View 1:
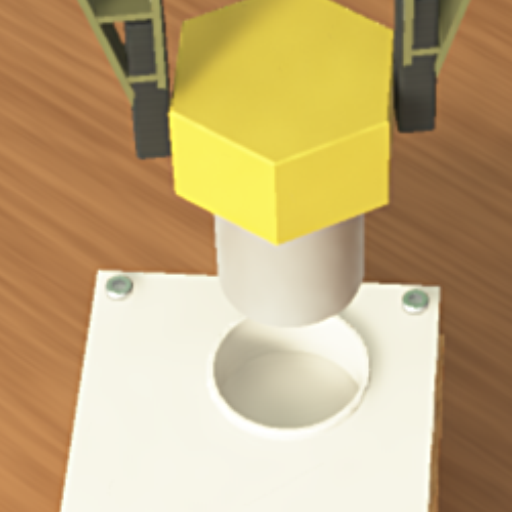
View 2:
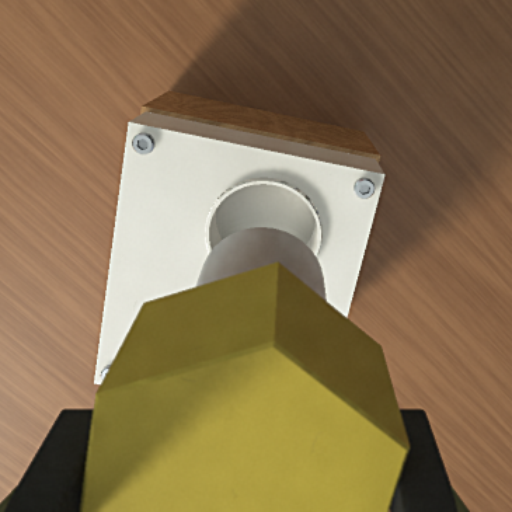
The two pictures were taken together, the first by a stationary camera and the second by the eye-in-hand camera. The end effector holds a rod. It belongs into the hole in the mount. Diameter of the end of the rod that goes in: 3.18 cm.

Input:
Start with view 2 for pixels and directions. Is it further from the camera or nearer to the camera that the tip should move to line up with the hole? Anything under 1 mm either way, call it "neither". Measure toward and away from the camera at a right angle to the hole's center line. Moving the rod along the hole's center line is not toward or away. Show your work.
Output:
View 2: tip at (262, 281), hole at (263, 236)
View 1: tip at (291, 276), hole at (288, 367)
Let g be the gap along the axis, d the offset away from view 2's camera, and s the offset to the right in view 2
s ≈ 1.2 mm
In view 2 it looks 11.7 mm out along the axis: 0.38 g + 0.93 d - 0.01 s = 11.7
In view 1 it looks 19.9 mm out along the axis: 0.6 g - 0.8 d - 0.01 s = 19.9
Solving: g = 32.4 mm, d = -0.6 mm
So: neither
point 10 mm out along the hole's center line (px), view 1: (288, 340)
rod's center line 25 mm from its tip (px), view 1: (288, 203)
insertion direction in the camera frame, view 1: [-0.03, 0.64, 0.77]
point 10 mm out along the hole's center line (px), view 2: (262, 248)
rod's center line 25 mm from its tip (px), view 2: (256, 334)
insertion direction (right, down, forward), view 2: [-0.02, -0.27, 0.96]
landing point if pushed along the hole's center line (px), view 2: (267, 234)
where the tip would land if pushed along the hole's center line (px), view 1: (294, 364)
